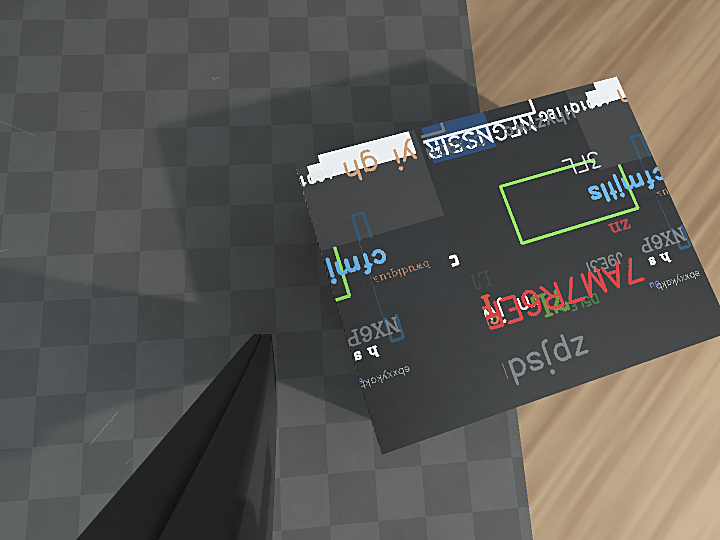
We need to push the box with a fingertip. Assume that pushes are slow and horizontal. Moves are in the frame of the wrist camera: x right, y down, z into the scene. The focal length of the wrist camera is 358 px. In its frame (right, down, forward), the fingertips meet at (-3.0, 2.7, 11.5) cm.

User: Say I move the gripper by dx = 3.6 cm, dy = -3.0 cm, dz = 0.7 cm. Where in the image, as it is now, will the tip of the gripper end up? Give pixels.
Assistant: (377, 260)

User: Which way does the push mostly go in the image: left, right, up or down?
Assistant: right

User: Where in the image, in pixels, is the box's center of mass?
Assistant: (486, 258)

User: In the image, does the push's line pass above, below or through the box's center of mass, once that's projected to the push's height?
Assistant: Above it

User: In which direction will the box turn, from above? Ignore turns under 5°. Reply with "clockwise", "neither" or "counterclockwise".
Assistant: clockwise

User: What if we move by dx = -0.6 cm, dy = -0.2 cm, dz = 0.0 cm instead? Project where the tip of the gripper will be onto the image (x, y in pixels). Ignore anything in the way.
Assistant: (246, 348)

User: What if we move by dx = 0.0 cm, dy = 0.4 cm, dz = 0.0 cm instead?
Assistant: (265, 367)

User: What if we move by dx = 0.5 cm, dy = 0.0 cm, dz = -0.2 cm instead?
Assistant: (279, 354)

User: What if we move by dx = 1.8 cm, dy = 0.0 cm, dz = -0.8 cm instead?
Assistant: (320, 359)

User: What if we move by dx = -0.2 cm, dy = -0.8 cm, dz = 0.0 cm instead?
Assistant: (258, 330)

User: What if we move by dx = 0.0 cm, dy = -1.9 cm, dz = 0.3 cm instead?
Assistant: (267, 295)
